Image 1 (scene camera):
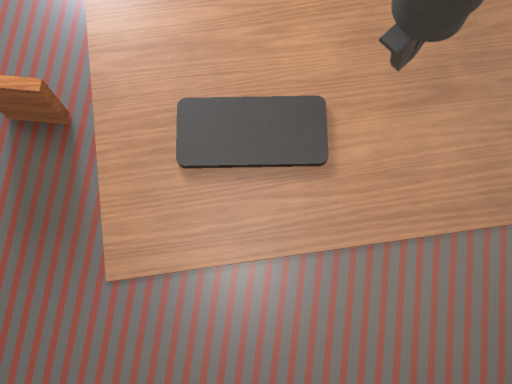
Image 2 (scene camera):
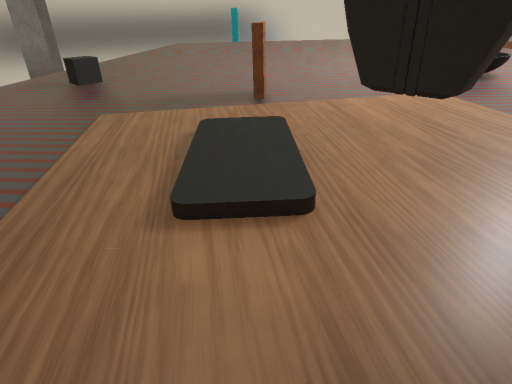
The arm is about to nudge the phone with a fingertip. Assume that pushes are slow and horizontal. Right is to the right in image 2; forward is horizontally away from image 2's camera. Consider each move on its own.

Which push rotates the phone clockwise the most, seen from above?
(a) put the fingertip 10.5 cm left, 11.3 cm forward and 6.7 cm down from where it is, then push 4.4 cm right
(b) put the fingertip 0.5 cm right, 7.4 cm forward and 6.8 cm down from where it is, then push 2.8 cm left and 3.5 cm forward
(b)

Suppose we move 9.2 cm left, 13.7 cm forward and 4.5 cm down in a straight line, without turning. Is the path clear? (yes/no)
yes

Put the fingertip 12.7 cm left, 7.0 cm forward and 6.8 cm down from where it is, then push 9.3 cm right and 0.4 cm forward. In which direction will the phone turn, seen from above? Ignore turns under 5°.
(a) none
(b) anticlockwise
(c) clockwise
b

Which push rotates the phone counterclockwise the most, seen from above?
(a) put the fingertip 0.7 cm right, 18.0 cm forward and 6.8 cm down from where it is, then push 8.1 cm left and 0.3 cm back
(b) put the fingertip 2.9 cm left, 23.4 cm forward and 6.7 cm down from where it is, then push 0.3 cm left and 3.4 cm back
(a)

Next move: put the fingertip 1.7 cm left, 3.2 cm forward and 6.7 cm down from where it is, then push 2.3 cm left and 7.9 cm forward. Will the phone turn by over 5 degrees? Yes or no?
No
